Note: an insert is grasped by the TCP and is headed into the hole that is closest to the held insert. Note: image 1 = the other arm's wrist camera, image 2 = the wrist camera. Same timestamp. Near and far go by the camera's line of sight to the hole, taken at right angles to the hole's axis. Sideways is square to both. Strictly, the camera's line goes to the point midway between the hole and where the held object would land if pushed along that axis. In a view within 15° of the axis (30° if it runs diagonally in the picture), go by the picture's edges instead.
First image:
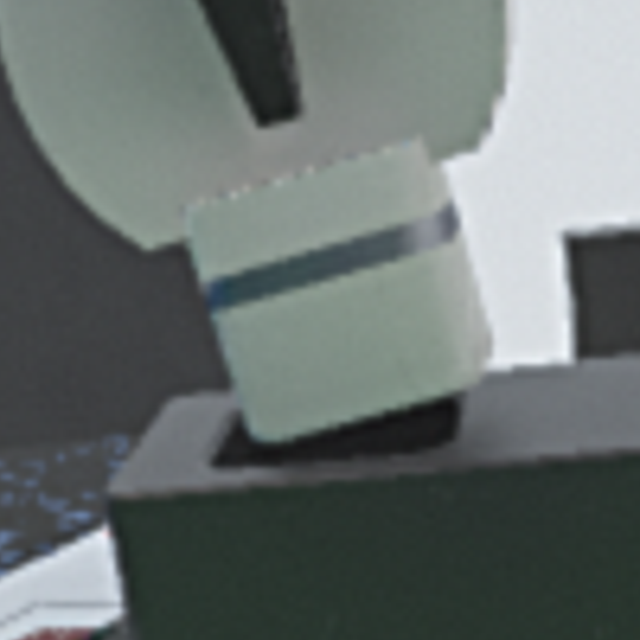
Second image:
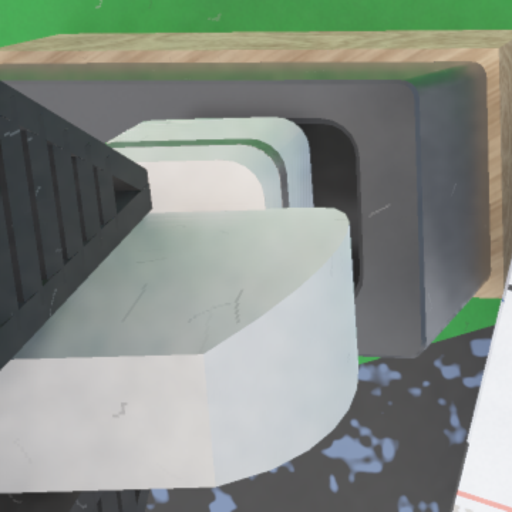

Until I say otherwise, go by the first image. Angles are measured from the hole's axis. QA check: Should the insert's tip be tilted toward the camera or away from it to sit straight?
The tip should be tilted 6.9° away from the camera.
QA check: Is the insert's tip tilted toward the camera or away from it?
The tip is tilted 6.9° toward the camera.
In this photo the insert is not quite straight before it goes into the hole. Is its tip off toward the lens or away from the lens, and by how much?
Toward the lens, 6.9°
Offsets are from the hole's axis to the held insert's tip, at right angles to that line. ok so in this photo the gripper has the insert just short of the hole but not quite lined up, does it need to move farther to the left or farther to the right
farther to the left
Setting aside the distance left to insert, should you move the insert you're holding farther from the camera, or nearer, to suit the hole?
Farther
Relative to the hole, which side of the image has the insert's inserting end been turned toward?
Right
